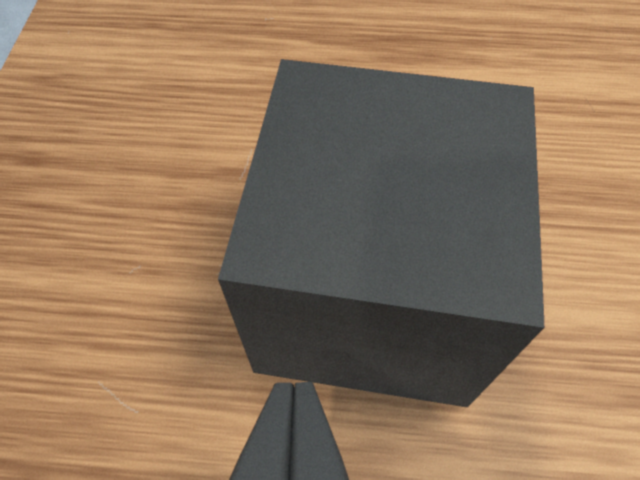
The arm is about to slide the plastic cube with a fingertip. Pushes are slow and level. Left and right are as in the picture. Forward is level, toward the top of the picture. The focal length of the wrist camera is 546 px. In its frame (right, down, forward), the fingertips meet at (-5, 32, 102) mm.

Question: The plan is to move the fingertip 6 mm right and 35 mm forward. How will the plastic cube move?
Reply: It slides, and turns clockwise by about 10° (seen from above).

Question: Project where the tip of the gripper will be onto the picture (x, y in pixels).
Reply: (325, 249)

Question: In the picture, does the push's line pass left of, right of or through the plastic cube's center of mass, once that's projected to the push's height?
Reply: Left of it

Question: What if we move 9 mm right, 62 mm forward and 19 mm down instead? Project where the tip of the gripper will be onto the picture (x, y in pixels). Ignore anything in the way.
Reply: (336, 196)

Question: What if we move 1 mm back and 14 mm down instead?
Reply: (298, 431)

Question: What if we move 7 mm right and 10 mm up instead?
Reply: (331, 399)

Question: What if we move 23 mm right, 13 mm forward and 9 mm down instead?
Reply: (408, 358)

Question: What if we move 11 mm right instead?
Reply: (354, 412)

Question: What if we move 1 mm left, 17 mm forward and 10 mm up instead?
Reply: (291, 308)
